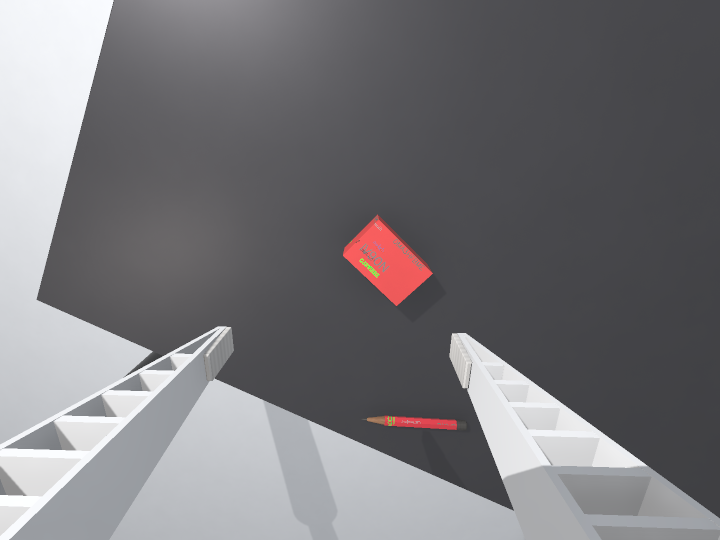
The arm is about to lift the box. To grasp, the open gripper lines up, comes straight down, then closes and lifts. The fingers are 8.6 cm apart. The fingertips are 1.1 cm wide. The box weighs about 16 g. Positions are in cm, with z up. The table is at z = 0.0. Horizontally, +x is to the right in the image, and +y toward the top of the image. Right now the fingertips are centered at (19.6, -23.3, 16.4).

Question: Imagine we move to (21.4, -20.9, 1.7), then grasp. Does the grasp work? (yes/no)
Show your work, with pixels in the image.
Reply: Open fingertips: (321, 218) and (431, 220)
Their height above the table: 1.7 cm
Way in: clear.
The fingers overlap it by 0.9 cm from their tips.
They meet a corner or a slope.
That's too steep for friction to hold.
Answer: no

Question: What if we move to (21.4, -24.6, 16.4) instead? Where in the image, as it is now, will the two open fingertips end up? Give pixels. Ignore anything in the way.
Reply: (281, 366) and (493, 372)

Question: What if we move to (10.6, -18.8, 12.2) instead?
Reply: (66, 208) and (246, 213)

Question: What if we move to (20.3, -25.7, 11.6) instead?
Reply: (282, 335) and (439, 339)

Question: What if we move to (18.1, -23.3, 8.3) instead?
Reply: (257, 274) and (395, 278)

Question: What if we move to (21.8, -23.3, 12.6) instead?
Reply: (305, 301) and (477, 306)

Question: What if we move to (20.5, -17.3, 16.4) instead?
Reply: (238, 180) and (491, 186)

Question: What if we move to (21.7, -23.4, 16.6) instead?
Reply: (284, 344) and (505, 351)

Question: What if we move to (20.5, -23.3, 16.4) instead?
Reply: (255, 338) and (472, 344)
